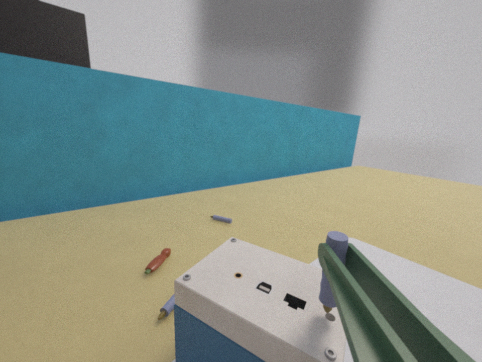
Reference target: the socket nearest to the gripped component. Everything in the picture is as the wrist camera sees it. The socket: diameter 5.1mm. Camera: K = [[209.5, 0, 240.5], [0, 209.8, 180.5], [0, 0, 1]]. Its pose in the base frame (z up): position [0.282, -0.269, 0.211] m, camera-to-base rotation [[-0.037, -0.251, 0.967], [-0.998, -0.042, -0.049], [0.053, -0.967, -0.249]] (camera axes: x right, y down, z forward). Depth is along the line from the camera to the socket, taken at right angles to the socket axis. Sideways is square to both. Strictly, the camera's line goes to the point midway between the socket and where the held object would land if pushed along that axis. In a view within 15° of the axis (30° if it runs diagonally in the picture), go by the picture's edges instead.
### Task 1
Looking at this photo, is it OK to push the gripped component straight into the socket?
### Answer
No. Swing the gripped component's rear end 3 degrees farther from the camera, pivoting on its tip. Shift the gripped component 2.0 mm right. Then guide it straight in.

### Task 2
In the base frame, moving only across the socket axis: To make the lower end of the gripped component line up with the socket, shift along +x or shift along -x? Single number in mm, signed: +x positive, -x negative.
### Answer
-0.7

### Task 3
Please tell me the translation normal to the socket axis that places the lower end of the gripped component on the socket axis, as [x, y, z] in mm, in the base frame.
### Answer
[-0.7, -2.0, 0.0]

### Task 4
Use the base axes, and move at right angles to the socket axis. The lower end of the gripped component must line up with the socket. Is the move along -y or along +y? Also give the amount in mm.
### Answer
-y, 2.0 mm

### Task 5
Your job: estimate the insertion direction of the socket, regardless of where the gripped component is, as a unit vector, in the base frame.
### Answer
[0.00, 0.00, -1.00]

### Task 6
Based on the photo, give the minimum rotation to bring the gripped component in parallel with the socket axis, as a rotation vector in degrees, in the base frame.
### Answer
[3, 2, 0]
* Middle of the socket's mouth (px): (330, 317)
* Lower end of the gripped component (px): (326, 311)
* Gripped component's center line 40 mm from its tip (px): (336, 245)
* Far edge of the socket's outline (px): (330, 313)
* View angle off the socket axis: 48 degrees
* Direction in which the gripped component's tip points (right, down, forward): [0.00, 0.96, 0.28]
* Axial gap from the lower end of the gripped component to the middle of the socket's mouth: 3.0 mm
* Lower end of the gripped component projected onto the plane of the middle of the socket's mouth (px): (326, 315)
